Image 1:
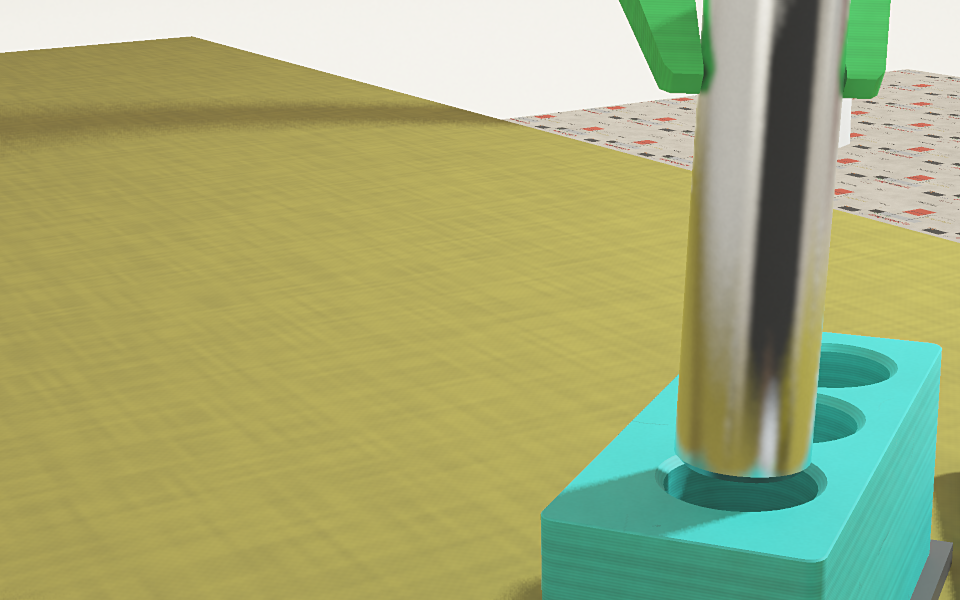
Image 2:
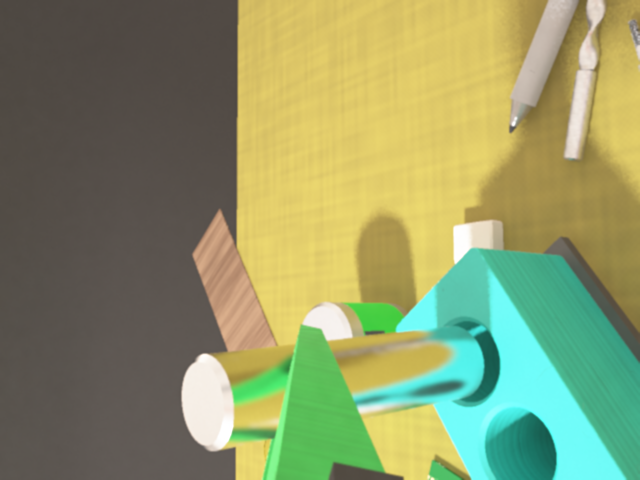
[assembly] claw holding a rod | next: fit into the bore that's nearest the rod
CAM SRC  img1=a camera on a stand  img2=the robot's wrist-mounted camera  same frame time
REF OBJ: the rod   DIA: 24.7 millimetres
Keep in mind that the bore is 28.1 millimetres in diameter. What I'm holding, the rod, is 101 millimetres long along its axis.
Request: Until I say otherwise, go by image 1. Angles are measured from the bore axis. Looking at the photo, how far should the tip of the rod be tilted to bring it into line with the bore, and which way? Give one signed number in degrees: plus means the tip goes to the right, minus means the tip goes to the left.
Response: 3°

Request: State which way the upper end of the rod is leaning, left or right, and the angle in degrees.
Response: Right, 3 degrees

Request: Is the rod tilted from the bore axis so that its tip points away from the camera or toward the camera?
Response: Toward

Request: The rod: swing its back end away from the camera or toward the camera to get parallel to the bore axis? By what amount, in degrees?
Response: Toward, 3°
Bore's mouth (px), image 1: (740, 477)
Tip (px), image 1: (741, 462)
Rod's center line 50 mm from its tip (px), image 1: (762, 192)
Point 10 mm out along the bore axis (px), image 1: (741, 426)
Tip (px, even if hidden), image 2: (458, 361)
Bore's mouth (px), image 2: (464, 361)
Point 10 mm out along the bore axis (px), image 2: (445, 362)
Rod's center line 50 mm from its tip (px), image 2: (349, 379)
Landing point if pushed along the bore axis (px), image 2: (463, 361)
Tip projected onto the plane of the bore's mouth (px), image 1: (741, 478)
